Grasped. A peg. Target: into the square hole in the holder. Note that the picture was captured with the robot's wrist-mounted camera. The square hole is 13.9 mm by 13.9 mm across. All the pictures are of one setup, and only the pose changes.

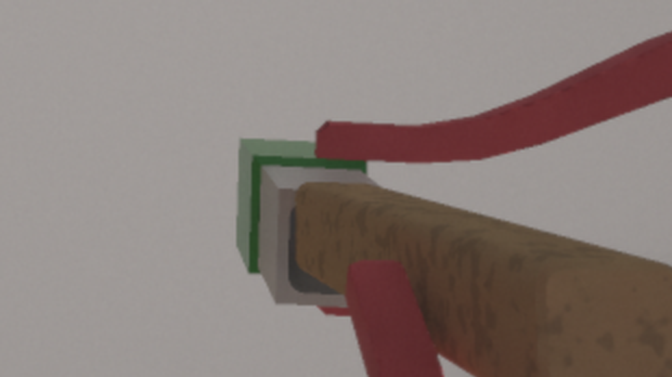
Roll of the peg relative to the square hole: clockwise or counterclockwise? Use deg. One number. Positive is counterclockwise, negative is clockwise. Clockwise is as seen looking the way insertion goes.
0.7
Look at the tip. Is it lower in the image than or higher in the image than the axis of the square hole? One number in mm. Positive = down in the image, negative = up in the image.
-3.8
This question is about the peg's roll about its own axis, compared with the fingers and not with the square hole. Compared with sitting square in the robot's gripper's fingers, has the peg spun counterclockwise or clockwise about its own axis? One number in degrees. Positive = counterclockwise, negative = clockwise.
0.2
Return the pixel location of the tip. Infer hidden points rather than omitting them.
(336, 227)
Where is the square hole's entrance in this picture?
(333, 248)
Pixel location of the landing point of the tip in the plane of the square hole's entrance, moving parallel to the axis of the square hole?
(333, 223)

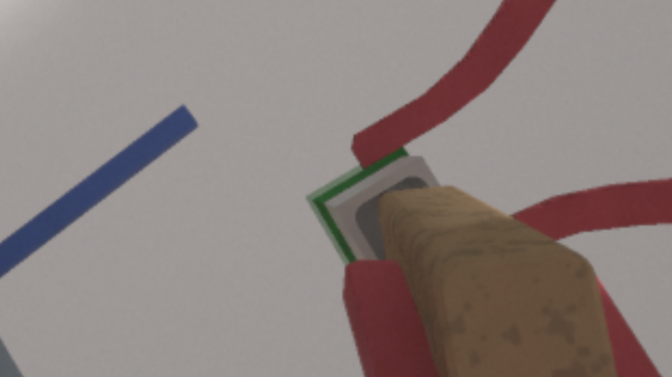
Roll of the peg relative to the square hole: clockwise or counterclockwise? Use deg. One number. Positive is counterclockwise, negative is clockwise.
-22.9
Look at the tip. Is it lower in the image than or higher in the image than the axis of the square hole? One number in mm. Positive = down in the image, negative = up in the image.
-0.2
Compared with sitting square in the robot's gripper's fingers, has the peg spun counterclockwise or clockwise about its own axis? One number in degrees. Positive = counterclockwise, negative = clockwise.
8.7
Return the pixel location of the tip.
(426, 233)
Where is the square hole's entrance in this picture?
(406, 228)
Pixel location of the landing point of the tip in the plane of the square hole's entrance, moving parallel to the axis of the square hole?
(407, 226)
